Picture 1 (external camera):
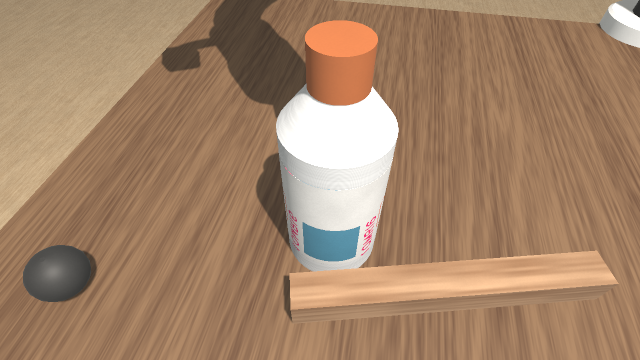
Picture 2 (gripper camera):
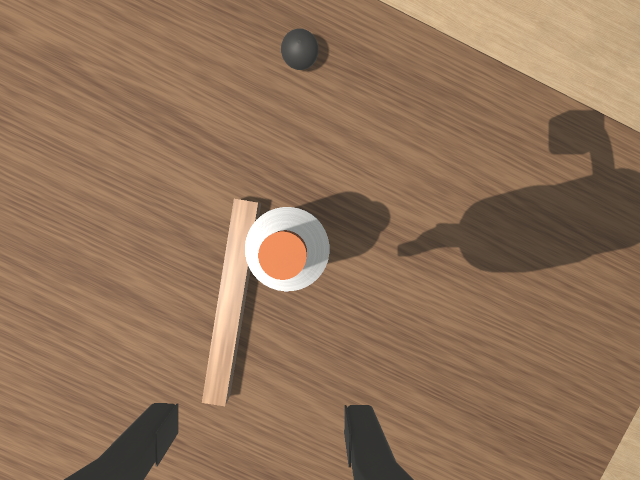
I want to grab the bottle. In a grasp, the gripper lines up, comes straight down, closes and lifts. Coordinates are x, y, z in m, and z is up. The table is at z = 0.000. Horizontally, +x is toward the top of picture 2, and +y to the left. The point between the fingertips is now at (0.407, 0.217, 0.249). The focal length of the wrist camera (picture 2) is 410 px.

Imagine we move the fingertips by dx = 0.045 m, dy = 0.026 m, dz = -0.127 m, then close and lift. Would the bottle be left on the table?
Yes.

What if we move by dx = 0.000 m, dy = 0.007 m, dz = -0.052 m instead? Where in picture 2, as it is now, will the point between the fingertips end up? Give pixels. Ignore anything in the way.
(260, 361)

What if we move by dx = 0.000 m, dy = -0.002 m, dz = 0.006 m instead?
(264, 427)

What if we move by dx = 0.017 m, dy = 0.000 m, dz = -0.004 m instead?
(263, 364)

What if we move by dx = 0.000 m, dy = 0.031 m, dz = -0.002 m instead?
(168, 415)
